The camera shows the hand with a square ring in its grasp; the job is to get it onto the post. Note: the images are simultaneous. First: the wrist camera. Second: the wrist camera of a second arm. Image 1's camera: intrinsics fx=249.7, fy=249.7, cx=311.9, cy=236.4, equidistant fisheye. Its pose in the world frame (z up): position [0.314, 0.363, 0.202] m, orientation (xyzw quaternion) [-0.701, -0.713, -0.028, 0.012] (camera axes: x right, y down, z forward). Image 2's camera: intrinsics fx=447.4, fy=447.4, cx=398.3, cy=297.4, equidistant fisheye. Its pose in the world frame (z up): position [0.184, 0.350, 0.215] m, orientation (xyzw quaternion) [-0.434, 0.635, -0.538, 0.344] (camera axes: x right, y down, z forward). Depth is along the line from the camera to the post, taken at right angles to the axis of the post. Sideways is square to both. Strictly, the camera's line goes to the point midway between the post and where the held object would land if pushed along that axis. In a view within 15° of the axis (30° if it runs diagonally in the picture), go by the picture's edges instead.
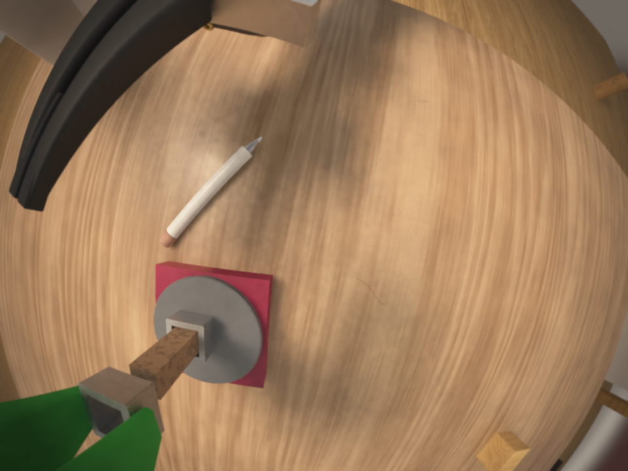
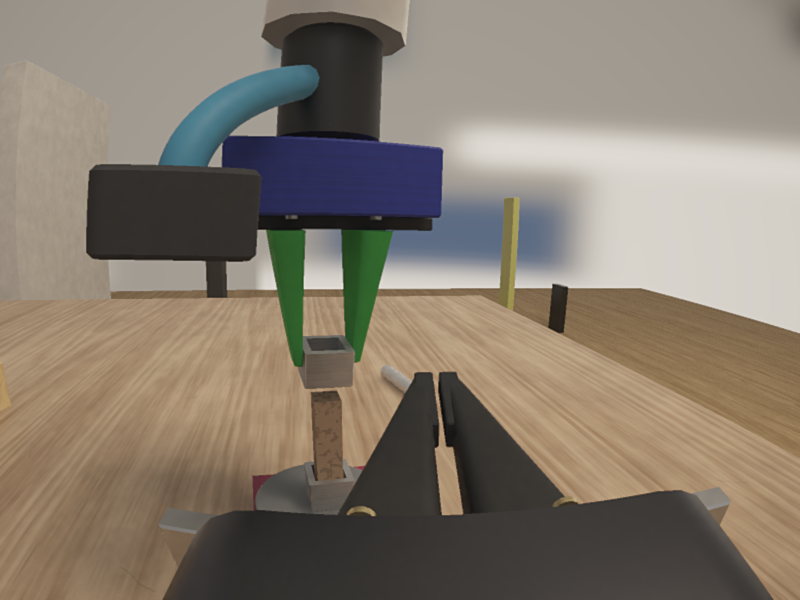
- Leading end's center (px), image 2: (324, 377)
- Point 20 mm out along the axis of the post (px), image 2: (325, 355)
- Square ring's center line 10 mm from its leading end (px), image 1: (119, 412)
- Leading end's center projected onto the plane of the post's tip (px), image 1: (145, 388)

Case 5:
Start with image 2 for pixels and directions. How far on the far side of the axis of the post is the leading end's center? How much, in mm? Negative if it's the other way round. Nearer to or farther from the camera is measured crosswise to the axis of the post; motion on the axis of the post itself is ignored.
3

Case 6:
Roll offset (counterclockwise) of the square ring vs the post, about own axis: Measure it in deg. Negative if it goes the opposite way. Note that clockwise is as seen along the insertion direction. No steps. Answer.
3

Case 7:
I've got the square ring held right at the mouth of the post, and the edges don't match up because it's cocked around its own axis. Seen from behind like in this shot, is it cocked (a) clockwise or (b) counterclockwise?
b
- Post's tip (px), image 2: (325, 396)

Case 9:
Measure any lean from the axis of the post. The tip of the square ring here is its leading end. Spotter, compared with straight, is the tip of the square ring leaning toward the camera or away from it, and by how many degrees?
Away from the camera, 5°

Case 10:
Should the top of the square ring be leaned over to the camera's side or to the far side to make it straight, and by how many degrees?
To the far side, 5 degrees.
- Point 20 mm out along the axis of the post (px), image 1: (116, 411)

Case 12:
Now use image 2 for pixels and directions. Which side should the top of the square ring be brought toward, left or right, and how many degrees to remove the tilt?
Left, 3°

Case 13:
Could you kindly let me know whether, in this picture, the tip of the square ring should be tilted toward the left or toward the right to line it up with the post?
The tip should be tilted toward the right.
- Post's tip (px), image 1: (144, 382)
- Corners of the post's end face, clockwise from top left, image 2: (310, 392), (336, 390), (341, 400), (314, 402)
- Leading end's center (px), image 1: (135, 399)
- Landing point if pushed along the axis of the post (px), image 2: (324, 394)
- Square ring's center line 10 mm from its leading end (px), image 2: (325, 357)
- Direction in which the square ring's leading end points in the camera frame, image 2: [-0.09, 0.96, 0.26]

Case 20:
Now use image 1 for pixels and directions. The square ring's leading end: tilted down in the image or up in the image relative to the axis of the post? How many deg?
5° down

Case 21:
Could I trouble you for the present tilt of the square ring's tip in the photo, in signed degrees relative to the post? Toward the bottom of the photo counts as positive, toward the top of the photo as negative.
+5°
